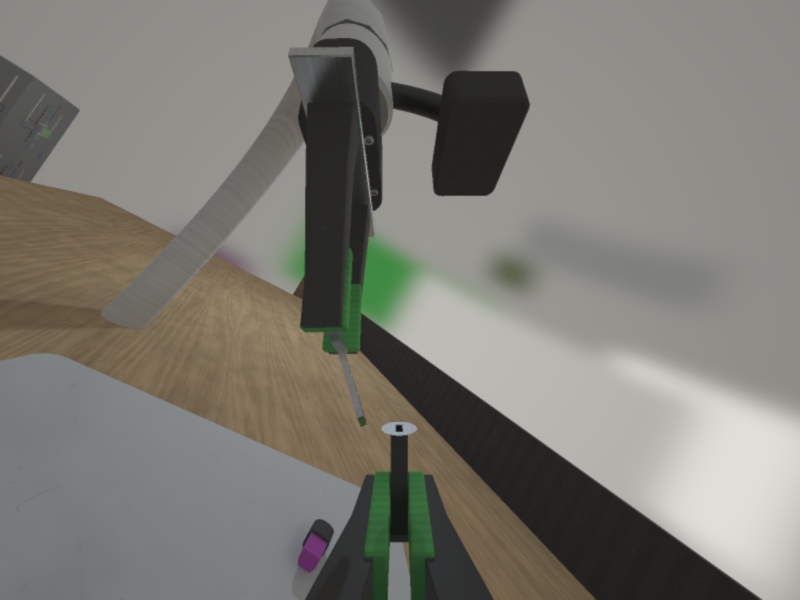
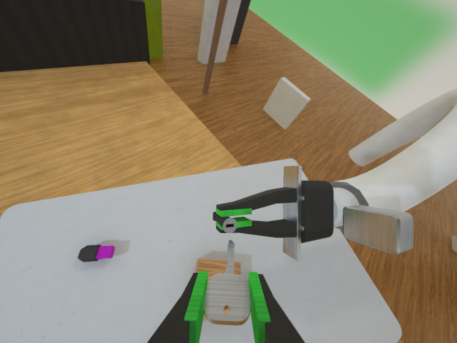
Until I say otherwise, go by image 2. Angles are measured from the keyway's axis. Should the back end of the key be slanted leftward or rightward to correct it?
It should be slanted rightward.
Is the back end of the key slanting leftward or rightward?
It slants leftward.
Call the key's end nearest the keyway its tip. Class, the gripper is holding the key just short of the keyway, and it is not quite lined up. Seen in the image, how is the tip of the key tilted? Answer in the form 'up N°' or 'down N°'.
up 21°
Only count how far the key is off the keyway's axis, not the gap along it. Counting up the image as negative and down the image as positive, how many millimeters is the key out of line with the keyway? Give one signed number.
+12.5 mm
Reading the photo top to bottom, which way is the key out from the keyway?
Toward the bottom
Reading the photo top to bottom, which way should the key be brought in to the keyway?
Toward the top
